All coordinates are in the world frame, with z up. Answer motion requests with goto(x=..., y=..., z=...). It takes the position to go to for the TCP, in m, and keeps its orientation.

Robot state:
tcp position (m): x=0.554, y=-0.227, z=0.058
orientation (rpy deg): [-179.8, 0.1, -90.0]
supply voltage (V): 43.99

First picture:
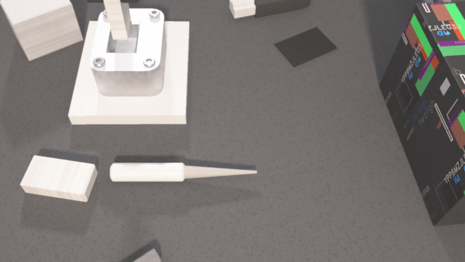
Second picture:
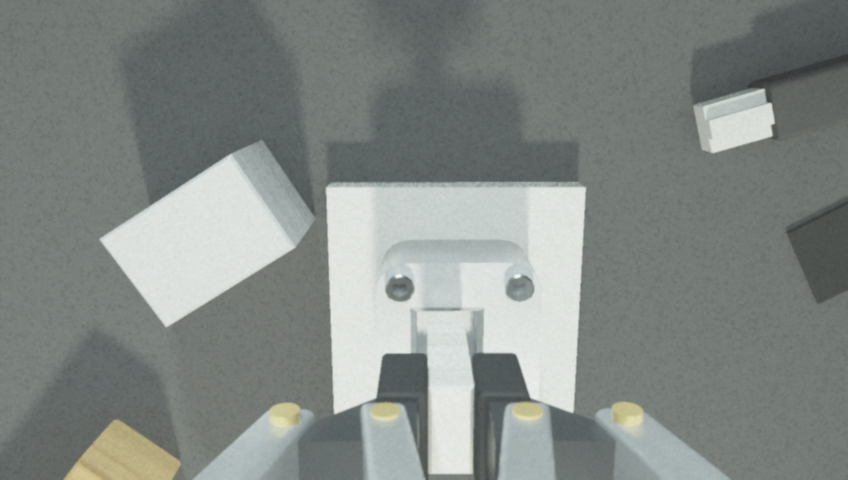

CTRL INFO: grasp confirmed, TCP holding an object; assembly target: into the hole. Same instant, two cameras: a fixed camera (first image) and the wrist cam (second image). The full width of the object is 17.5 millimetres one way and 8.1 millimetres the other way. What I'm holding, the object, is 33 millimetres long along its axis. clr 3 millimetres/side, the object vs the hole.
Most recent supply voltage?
43.99 V
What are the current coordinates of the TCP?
x=0.554, y=-0.227, z=0.058
